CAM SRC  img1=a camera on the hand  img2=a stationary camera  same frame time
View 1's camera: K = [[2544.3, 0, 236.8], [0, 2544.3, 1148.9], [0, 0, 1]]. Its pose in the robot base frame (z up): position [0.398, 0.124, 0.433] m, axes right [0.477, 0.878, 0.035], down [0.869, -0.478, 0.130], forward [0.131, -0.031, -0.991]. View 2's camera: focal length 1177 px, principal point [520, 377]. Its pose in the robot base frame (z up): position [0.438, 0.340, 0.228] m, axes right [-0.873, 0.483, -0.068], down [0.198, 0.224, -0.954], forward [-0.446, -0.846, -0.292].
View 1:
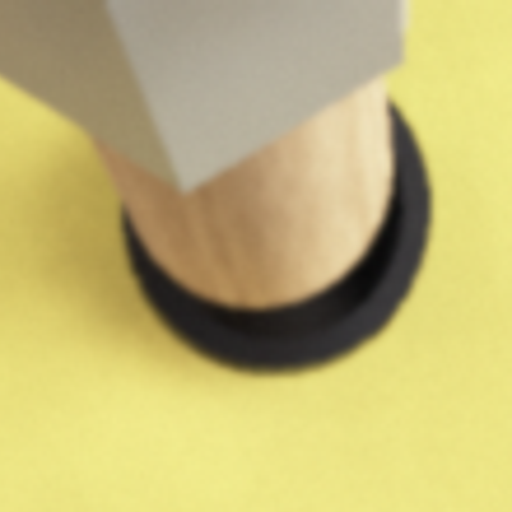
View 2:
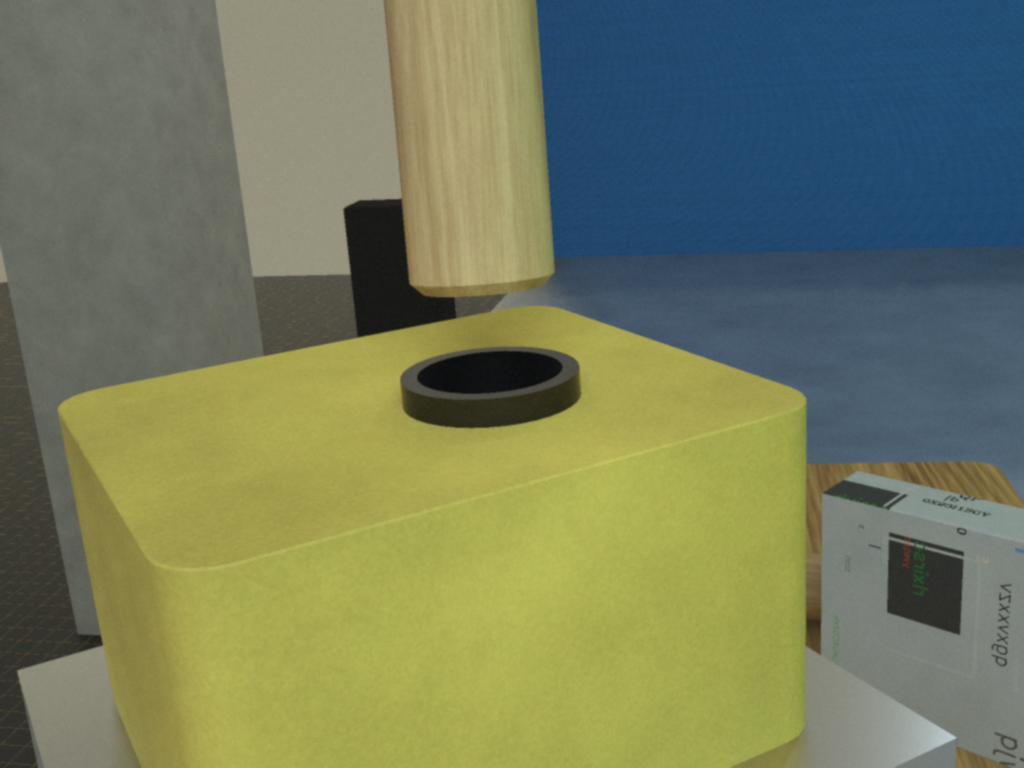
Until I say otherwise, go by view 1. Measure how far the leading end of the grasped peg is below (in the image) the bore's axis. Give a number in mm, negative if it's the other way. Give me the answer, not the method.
0.1
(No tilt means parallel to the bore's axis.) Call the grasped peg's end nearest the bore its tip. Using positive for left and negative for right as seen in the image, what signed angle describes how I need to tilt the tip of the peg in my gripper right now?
6°
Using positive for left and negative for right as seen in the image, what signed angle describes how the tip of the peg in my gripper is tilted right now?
-6°
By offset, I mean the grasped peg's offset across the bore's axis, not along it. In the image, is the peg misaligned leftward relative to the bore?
Yes
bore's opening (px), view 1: [277, 208]
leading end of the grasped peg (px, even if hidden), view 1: [258, 174]
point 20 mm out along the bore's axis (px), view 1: [288, 156]
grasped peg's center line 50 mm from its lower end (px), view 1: [212, 11]
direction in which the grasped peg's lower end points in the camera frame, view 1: [0.08, -0.14, 0.99]
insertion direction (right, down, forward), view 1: [-0.04, -0.13, 0.99]
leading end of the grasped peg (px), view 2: [483, 288]
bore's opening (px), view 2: [489, 371]
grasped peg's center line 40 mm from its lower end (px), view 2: [463, 48]
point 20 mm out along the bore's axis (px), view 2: [480, 257]
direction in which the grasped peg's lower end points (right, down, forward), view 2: [0.07, 0.98, 0.18]
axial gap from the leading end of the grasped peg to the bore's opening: 14.1 mm
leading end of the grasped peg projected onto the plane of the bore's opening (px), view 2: [489, 367]
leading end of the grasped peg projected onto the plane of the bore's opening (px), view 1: [252, 209]
